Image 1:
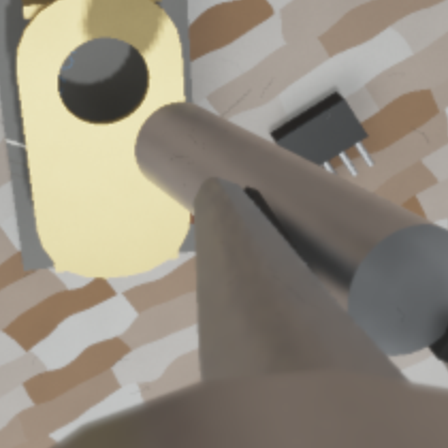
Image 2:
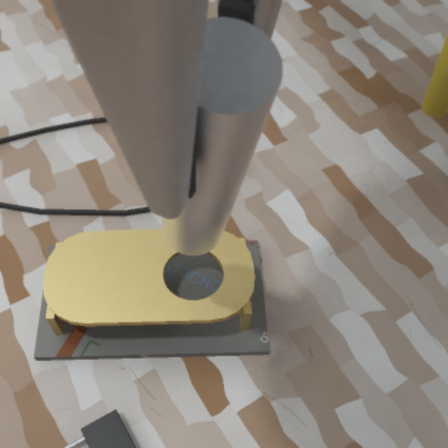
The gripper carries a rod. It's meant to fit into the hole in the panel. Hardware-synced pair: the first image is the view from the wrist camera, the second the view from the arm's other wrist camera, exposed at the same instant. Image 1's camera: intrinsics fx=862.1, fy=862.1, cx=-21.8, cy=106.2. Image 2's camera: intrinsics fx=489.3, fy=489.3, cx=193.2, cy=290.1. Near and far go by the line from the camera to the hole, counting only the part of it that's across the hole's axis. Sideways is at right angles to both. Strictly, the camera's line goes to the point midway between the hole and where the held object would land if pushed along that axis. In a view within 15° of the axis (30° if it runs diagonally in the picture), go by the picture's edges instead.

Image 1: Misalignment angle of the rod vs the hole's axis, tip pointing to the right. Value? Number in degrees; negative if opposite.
-15.2
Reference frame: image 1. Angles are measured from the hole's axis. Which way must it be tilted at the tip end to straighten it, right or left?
right
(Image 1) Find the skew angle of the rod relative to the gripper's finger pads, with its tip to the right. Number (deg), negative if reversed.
-10.3
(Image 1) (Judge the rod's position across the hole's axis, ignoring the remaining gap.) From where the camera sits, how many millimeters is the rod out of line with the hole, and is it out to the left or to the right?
9.0 mm, to the right
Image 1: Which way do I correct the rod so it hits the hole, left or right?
left
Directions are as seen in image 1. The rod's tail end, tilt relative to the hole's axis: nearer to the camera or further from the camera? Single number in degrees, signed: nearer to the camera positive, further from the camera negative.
0.2
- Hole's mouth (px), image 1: (103, 82)
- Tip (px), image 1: (176, 145)
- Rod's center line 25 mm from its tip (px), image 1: (239, 184)
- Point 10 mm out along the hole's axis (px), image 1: (108, 95)
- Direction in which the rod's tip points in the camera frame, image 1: [-0.23, -0.23, 0.95]
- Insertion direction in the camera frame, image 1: [0.01, -0.35, 0.93]
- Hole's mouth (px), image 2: (193, 273)
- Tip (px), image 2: (192, 226)
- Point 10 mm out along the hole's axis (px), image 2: (193, 259)
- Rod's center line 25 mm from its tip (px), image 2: (200, 187)
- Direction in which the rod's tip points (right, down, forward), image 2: [-0.08, 0.25, 0.96]
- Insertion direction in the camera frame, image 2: [0.01, 0.48, 0.87]
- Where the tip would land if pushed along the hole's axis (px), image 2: (193, 295)
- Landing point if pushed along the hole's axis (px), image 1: (141, 77)
